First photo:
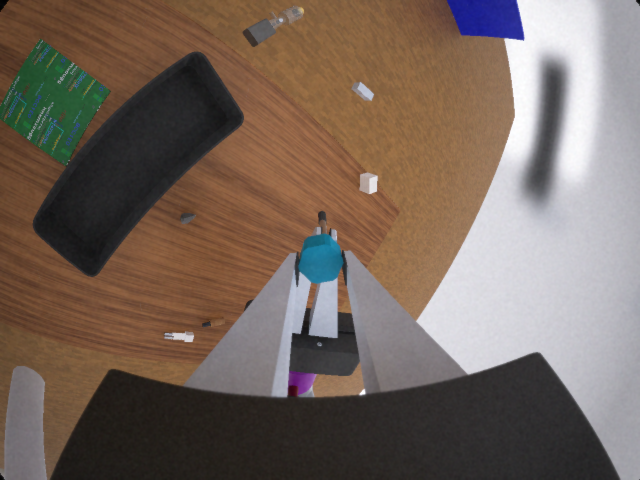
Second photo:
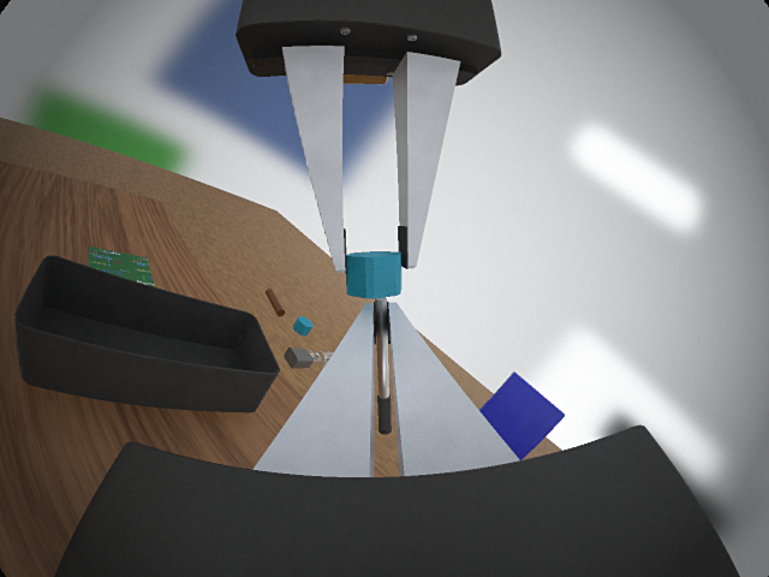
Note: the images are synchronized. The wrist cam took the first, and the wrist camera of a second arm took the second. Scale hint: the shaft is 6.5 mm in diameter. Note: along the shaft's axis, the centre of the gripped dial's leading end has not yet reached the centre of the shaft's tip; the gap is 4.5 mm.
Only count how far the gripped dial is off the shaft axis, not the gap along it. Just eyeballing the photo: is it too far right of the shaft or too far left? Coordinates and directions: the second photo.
It's too far left.

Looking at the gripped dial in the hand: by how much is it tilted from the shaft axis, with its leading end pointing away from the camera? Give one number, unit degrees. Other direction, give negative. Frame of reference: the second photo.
0

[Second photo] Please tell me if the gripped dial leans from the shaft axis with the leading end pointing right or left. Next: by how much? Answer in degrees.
0 degrees
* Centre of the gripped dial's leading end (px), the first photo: (320, 252)
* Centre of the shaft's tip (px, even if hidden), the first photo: (324, 248)
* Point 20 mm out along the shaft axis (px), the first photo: (325, 259)
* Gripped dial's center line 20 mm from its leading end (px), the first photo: (320, 264)
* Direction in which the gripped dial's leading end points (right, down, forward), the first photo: [-0.02, -0.39, 0.92]
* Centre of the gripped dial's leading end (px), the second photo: (375, 291)
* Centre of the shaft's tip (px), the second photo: (380, 298)
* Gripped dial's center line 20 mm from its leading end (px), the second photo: (373, 255)
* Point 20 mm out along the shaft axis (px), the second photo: (379, 262)
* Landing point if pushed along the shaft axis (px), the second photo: (375, 299)
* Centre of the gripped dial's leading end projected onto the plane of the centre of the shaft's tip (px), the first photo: (320, 249)

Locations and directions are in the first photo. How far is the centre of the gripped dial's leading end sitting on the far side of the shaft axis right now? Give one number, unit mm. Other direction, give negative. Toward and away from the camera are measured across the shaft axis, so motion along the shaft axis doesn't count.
1
